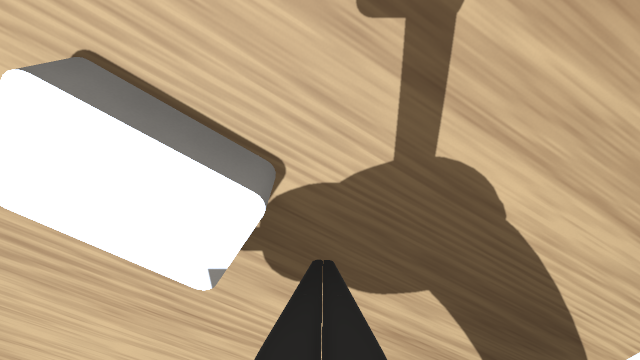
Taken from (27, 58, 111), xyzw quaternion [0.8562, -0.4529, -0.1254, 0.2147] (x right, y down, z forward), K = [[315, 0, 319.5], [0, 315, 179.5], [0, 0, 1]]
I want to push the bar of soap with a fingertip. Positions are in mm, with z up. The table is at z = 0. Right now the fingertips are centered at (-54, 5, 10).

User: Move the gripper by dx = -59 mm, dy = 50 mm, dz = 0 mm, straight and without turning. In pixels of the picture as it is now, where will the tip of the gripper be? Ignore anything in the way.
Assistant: (162, 295)

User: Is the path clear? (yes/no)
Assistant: yes
